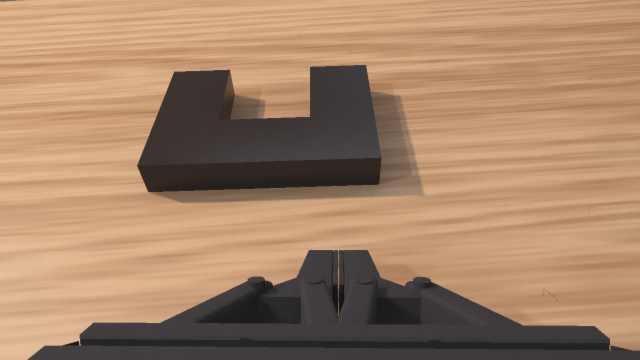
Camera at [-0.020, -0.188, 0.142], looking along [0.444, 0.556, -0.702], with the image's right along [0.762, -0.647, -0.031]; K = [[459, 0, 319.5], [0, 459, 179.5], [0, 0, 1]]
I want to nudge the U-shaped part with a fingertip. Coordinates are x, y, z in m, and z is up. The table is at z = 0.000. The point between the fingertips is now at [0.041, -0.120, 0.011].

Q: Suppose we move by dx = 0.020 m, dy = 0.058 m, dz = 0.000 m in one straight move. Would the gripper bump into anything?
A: Yes

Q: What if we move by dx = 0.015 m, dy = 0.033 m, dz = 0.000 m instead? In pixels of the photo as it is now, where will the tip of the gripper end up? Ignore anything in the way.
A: [309, 190]

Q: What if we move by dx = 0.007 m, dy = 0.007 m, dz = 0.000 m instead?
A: [340, 239]

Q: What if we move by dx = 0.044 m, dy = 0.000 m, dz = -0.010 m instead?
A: [420, 217]
